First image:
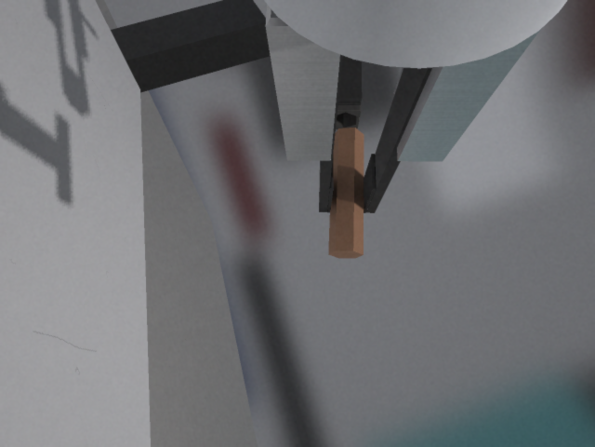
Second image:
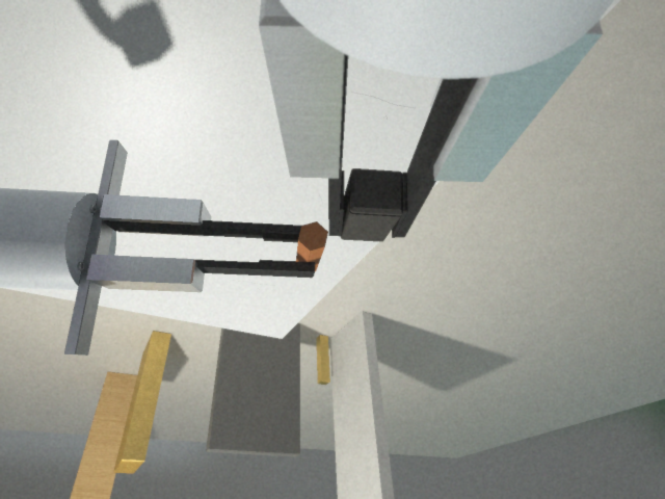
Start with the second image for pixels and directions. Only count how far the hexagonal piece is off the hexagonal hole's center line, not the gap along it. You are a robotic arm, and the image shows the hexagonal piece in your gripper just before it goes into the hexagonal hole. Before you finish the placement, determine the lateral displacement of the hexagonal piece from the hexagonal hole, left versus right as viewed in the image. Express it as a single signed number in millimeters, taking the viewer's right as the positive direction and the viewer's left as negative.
-22 mm
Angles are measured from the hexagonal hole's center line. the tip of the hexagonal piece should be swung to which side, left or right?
left
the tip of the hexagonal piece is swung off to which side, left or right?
right
